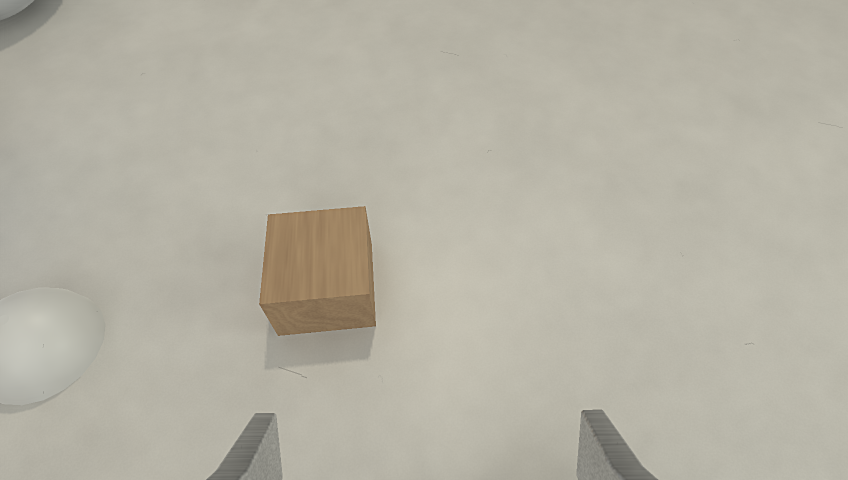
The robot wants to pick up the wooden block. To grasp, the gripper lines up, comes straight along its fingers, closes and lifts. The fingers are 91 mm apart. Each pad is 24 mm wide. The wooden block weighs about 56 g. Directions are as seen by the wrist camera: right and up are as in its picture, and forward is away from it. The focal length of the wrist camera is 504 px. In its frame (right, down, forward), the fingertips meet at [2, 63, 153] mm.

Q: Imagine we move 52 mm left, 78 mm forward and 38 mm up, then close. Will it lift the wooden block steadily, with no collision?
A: No

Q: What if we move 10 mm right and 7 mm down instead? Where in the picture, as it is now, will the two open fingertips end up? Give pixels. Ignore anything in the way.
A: [311, 470] and [610, 467]

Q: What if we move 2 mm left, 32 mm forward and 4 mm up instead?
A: [298, 399] and [546, 397]
